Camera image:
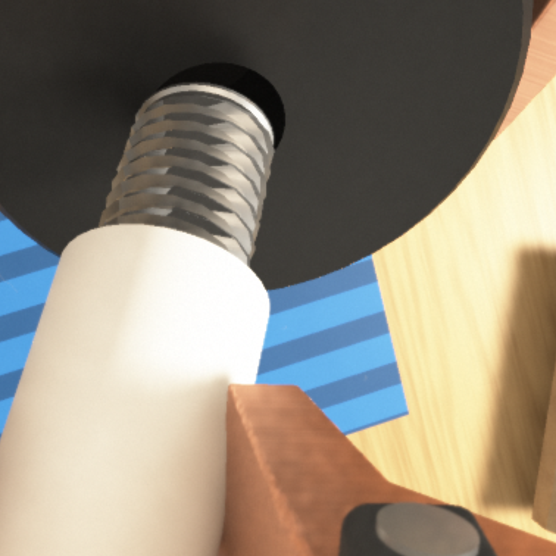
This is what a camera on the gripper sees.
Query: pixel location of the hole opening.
(213, 126)
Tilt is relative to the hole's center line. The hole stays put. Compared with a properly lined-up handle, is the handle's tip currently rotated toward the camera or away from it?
The tip is rotated 11° toward the camera.
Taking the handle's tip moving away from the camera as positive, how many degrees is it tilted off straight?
-11°
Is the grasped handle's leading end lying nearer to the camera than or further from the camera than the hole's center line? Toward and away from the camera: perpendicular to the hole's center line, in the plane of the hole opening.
Nearer
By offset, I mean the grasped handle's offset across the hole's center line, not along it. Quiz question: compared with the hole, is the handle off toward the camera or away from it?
Toward it
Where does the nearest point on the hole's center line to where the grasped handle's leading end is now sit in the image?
(216, 144)
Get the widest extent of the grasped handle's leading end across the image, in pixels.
130
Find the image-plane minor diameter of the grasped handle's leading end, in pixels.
90
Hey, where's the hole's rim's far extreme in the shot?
(222, 183)
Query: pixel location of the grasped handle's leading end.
(205, 131)
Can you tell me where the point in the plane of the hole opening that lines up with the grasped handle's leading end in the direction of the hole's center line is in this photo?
(202, 114)
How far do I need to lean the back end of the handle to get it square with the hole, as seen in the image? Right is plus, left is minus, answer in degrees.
17°
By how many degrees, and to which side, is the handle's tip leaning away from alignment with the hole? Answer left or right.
17 degrees, right
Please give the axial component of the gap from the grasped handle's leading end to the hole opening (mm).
3.7
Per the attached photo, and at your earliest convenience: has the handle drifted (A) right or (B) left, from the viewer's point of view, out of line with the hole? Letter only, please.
B
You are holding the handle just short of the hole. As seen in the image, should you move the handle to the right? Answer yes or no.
Yes
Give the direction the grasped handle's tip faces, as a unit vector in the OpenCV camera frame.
[0.25, -0.77, 0.58]
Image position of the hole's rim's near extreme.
(203, 63)
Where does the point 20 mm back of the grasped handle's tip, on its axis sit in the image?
(165, 276)
